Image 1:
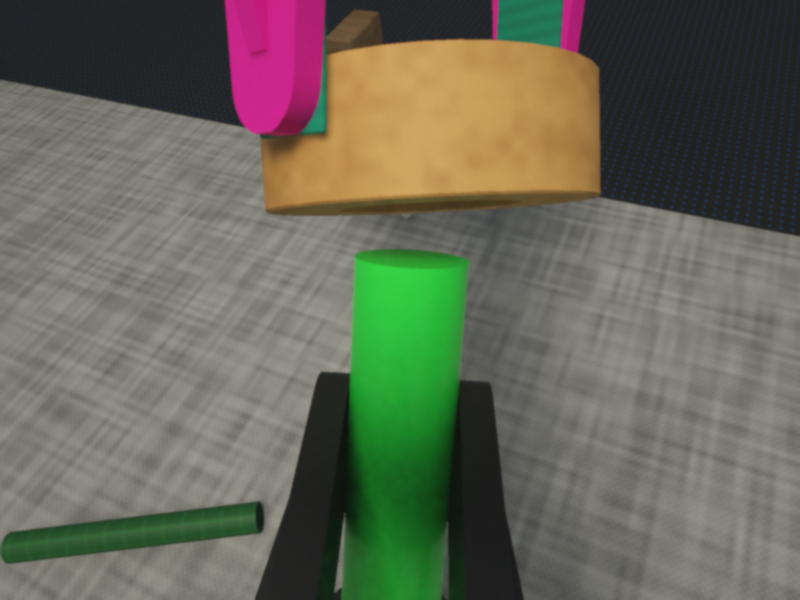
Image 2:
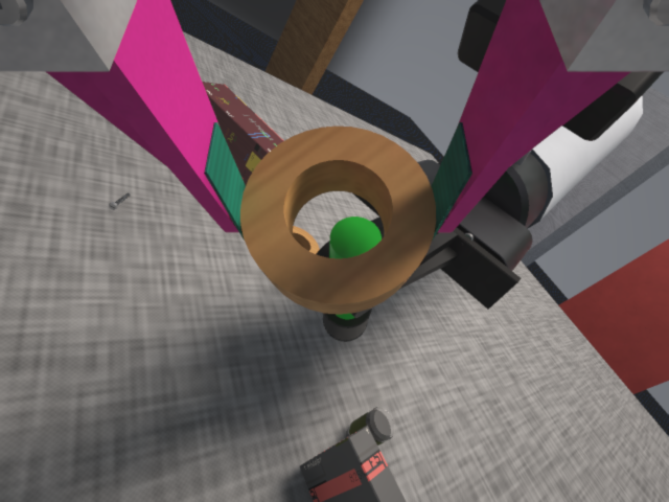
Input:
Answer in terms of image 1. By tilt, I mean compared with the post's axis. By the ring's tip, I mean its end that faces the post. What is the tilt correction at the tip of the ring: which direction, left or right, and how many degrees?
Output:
Left, 6°
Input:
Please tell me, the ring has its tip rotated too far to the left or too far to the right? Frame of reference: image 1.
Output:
Too far to the right.
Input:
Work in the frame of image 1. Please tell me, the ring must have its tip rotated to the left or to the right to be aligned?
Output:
To the left.
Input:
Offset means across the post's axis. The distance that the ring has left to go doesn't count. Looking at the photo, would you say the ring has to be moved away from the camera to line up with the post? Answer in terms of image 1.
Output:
No
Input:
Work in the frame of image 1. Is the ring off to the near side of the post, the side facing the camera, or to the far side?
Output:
far
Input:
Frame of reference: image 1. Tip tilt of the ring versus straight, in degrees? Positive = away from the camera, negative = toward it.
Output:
-7°
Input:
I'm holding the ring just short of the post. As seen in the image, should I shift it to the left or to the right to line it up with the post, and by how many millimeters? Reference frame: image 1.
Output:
To the left, 2 mm
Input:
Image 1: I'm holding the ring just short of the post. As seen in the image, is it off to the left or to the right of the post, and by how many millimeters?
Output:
To the right, 2 mm
